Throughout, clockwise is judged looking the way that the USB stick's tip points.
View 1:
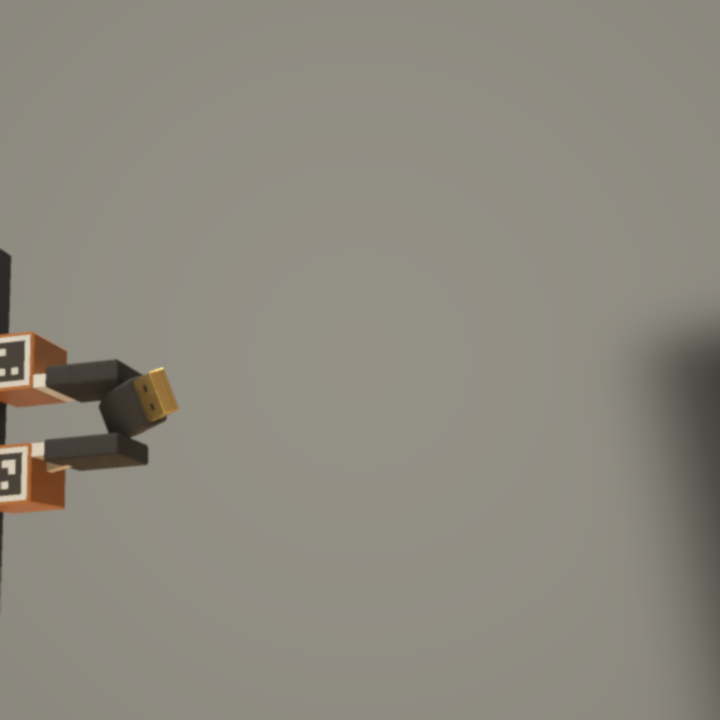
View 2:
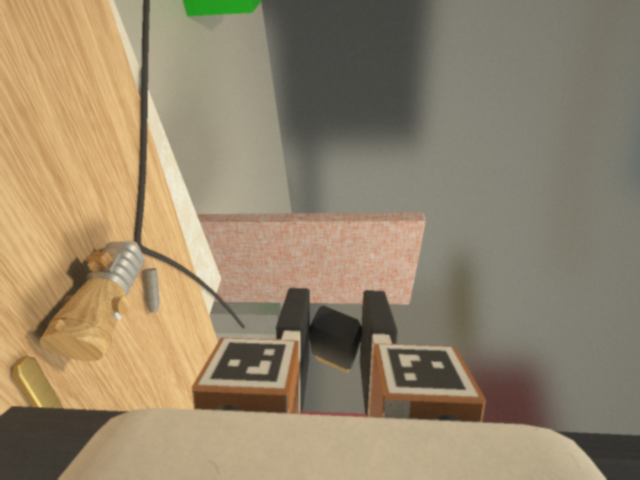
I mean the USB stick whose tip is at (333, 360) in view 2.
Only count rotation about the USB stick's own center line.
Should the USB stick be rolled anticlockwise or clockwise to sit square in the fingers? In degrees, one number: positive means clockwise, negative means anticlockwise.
-21
